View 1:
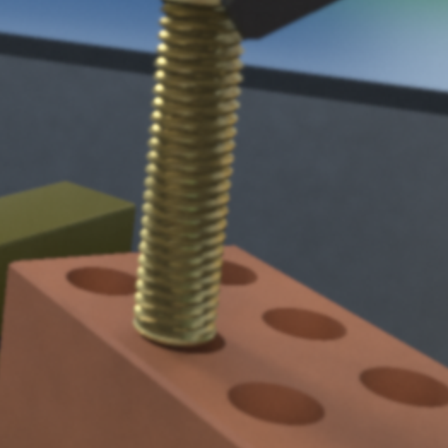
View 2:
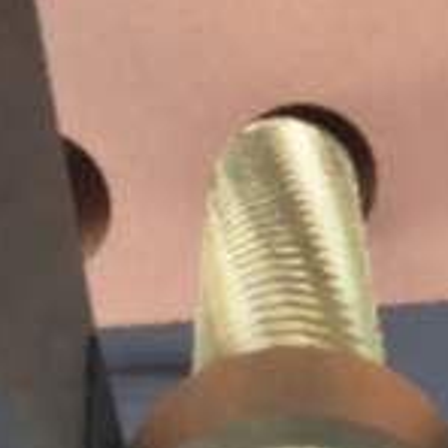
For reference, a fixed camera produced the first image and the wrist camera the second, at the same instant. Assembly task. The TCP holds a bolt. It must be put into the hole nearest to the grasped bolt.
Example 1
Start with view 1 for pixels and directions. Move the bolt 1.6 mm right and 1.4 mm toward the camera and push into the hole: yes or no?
No. Swing the bolt's rear end 2° away from the camera, pivoting on its tip. Then make that move, and slide it straight in.
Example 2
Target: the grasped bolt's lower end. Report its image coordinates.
[173, 329]
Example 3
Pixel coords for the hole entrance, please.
[181, 336]
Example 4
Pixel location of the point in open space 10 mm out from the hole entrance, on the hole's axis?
[188, 286]
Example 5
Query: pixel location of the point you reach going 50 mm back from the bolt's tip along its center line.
[197, 75]
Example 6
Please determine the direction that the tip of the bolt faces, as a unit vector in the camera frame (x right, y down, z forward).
[-0.05, 0.97, 0.22]
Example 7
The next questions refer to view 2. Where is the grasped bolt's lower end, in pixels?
[282, 190]
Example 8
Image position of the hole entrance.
[301, 182]
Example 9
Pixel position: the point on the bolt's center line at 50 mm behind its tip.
[289, 405]
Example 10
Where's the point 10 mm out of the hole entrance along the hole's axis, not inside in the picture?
[301, 211]
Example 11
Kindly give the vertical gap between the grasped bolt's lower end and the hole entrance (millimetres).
0.5 mm
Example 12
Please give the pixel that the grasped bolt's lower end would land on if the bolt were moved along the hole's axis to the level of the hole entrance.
[282, 188]
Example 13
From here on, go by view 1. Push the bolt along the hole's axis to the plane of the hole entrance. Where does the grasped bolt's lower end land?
[173, 332]
